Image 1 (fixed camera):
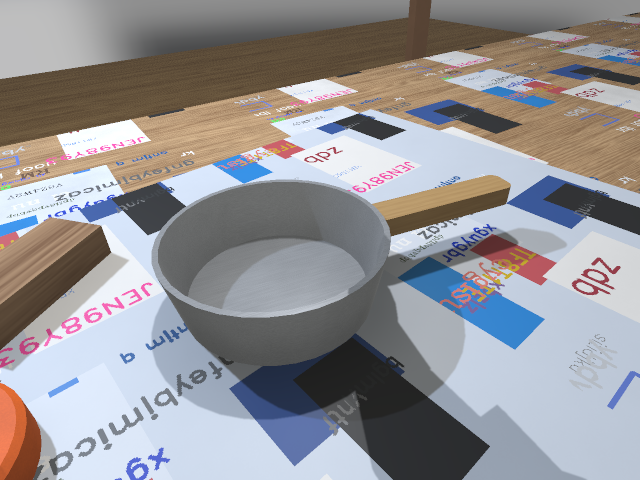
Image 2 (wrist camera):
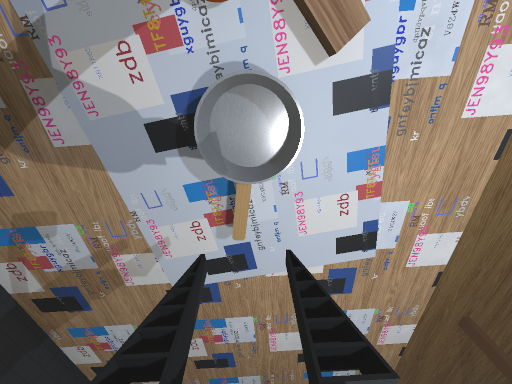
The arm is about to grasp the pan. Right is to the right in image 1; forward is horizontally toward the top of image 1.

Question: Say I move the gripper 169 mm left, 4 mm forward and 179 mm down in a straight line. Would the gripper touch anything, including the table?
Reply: Yes
